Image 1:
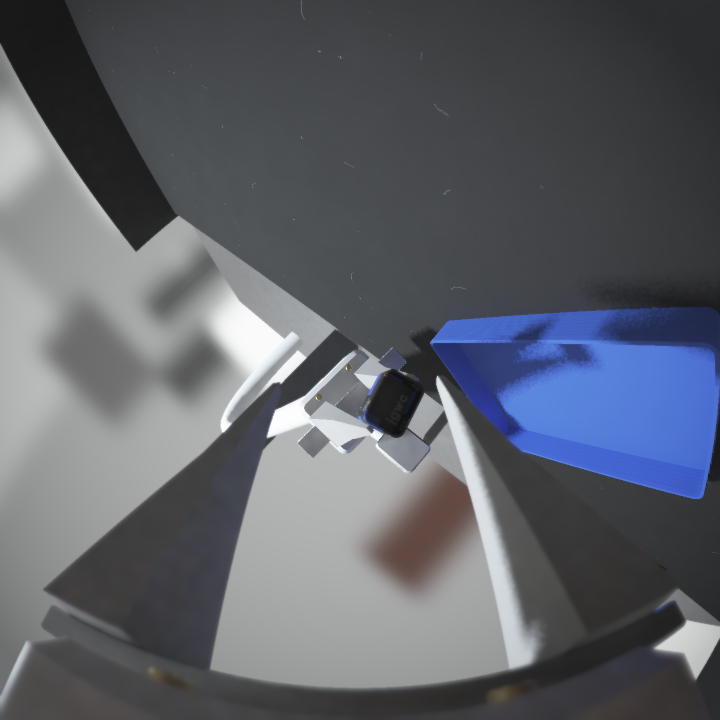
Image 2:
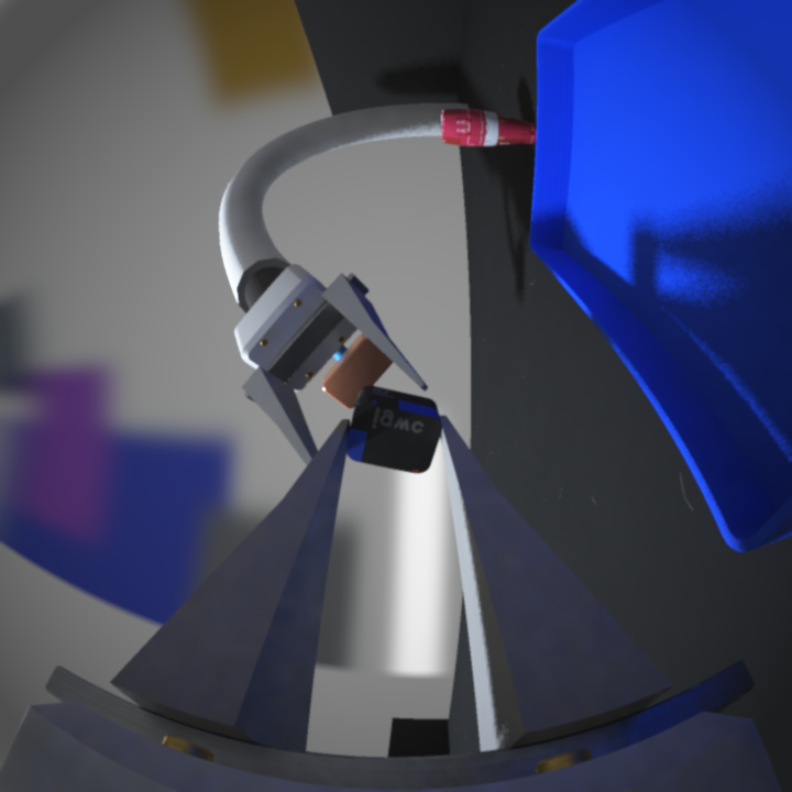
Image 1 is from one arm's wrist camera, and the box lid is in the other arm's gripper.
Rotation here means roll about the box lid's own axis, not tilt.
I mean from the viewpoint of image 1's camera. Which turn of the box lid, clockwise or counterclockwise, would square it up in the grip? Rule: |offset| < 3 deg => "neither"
Clockwise

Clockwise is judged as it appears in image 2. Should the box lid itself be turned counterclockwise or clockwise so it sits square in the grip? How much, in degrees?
Counterclockwise, 16.2 deg

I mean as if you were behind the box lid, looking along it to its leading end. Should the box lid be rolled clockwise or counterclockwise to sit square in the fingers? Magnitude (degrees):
Counterclockwise, 16.2 deg

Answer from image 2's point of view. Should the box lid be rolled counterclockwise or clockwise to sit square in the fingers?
Counterclockwise
